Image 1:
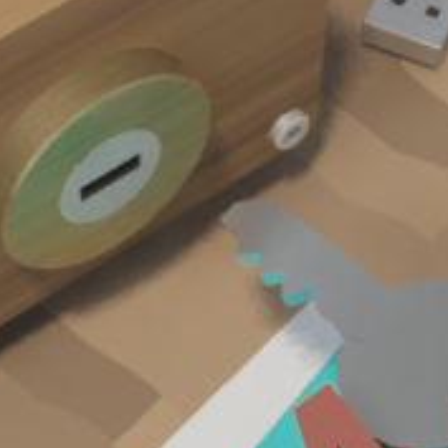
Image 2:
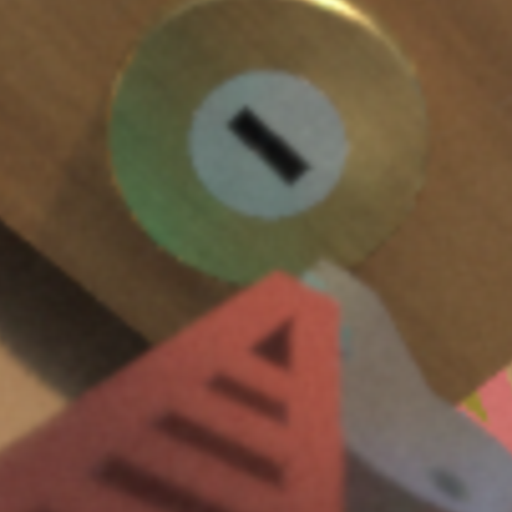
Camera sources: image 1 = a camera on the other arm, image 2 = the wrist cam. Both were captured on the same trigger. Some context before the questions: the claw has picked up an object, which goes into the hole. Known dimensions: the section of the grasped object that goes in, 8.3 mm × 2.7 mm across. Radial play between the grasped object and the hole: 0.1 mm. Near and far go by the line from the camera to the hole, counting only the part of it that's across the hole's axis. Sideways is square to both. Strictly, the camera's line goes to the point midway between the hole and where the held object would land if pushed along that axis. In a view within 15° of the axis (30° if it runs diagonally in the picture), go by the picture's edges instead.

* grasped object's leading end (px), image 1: (231, 215)
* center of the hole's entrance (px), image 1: (110, 177)
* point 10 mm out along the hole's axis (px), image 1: (161, 235)
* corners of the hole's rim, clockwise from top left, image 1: (79, 188), (140, 152), (140, 166), (80, 202)
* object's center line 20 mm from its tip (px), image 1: (352, 309)
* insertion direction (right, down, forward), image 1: [-0.60, -0.71, 0.36]
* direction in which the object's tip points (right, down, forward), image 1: [-0.67, -0.58, 0.47]
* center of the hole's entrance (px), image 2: (268, 146)
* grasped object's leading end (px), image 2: (323, 276)
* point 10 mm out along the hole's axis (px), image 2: (266, 189)
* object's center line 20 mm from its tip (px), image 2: (374, 381)
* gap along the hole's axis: 11.6 mm
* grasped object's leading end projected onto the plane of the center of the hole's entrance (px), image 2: (321, 222)
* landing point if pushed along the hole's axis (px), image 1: (172, 149)
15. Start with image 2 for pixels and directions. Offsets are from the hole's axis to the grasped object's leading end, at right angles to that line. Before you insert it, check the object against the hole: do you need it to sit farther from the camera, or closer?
Closer
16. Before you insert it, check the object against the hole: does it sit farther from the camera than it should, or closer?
Farther
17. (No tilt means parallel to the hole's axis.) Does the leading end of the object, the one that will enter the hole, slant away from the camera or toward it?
away
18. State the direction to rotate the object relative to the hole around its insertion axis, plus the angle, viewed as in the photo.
clockwise, 16°
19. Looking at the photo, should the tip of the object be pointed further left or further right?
It should be pointed further right.
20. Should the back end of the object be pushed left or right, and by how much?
Left, 11°
